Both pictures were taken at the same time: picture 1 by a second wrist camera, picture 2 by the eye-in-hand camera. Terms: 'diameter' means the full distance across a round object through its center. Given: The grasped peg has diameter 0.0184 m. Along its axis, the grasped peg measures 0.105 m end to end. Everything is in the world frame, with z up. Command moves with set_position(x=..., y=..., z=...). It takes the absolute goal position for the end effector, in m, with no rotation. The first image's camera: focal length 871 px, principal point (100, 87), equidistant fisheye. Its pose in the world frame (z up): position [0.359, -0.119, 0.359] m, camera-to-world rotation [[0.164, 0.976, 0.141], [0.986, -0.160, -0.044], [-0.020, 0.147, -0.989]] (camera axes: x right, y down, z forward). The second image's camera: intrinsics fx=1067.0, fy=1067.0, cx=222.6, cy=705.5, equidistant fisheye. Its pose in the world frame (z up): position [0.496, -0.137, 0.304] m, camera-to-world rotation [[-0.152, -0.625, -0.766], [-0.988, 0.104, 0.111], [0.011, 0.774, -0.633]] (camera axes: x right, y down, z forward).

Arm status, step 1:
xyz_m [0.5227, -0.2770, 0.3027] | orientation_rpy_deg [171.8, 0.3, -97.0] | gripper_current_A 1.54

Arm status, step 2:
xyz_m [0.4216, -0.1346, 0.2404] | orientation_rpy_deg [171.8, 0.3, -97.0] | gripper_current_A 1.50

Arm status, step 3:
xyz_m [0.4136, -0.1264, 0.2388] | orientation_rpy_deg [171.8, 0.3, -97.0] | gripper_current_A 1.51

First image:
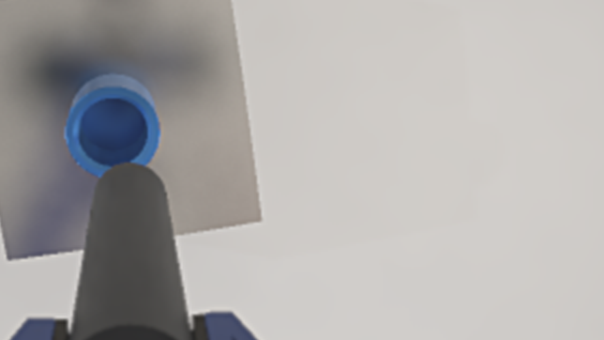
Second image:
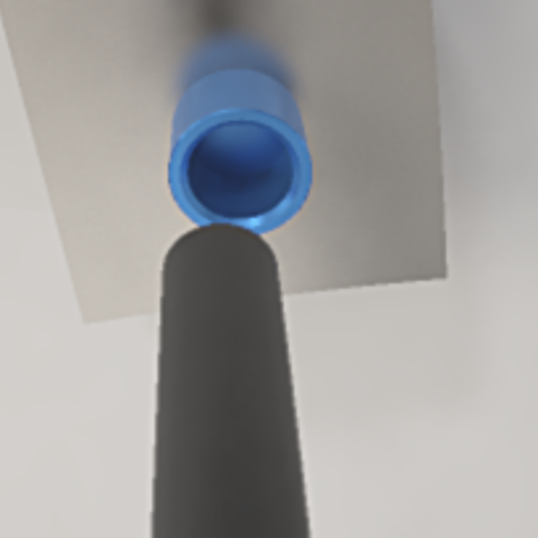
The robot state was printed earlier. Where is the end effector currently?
[0.4136, -0.1264, 0.2388]
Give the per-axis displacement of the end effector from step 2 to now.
[-0.0080, 0.0082, -0.0016]
